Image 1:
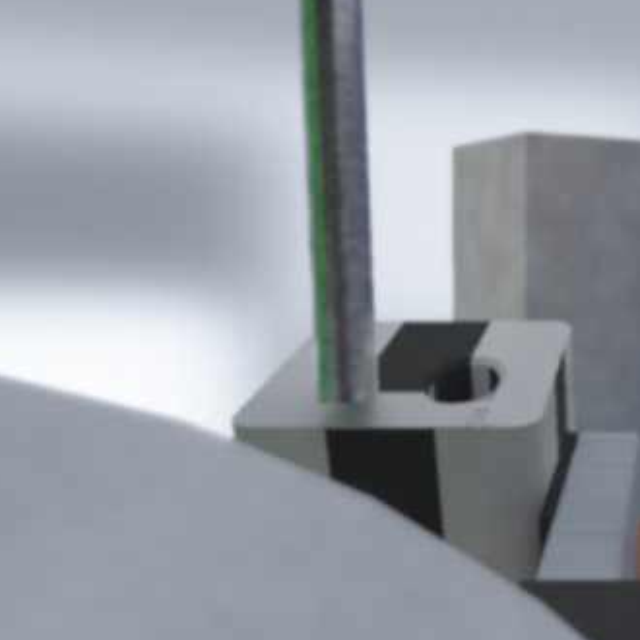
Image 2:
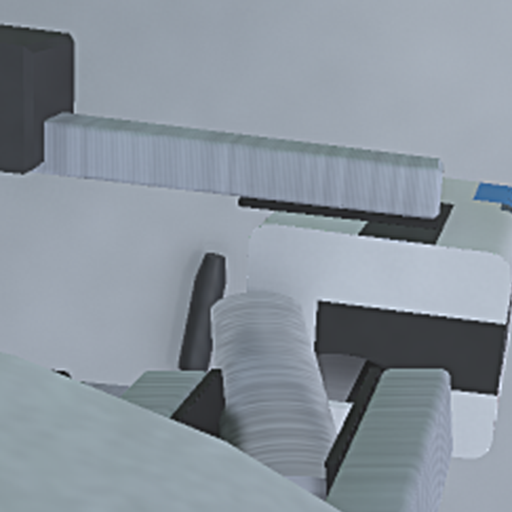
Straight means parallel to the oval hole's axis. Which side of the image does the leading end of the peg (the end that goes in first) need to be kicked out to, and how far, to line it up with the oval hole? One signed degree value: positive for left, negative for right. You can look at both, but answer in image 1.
-3°
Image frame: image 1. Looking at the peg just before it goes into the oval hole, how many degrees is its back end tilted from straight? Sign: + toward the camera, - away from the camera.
-15°
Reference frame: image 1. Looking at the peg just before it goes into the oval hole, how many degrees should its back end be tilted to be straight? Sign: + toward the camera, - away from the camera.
+15°
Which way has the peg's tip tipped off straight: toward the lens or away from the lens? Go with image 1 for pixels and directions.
Toward the lens, by 15°.
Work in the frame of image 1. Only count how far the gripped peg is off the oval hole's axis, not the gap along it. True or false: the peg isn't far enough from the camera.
True
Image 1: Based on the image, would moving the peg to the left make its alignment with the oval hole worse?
Yes
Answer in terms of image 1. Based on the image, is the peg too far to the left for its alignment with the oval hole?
Yes
